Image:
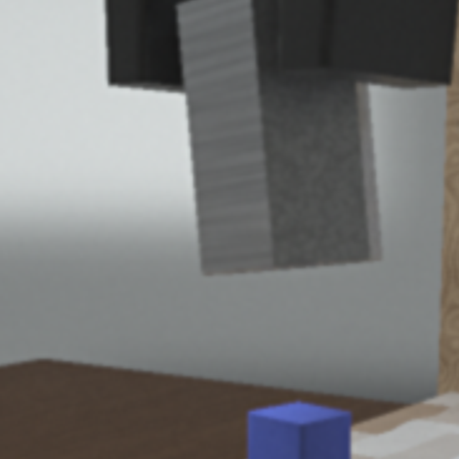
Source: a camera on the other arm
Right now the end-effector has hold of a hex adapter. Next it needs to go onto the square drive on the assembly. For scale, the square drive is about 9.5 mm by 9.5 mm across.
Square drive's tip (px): (300,412)
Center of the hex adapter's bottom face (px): (294,268)
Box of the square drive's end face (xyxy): [246, 402, 353, 424]
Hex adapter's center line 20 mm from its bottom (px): (280,102)
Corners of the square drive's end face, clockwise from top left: (246,412), (298,402), (353,413), (301,424)
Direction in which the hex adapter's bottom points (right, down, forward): [0.09, 0.99, 0.06]
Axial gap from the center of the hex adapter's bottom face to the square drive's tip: 18.2 mm
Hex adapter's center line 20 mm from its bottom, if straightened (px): (296,100)
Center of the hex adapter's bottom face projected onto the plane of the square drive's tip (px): (293,414)
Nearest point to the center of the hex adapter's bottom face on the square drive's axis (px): (301,267)
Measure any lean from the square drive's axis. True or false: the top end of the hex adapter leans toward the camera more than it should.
False
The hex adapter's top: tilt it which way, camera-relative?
Toward the camera.
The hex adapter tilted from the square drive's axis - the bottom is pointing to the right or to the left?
Right
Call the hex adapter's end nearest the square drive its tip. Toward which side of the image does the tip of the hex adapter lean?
Right
